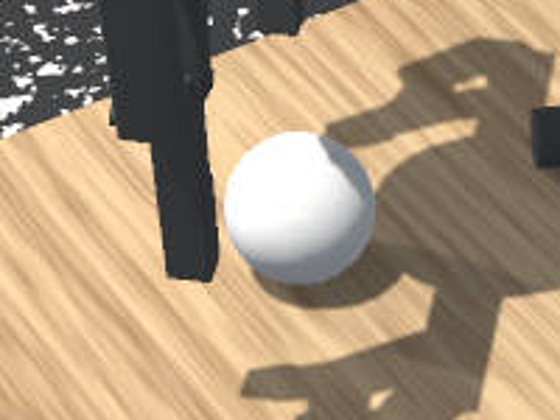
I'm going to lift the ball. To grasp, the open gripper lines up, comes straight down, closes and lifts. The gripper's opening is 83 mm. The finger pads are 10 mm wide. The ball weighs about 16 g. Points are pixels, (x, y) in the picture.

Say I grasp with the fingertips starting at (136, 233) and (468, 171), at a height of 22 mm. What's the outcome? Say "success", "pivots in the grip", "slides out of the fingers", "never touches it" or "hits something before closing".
success
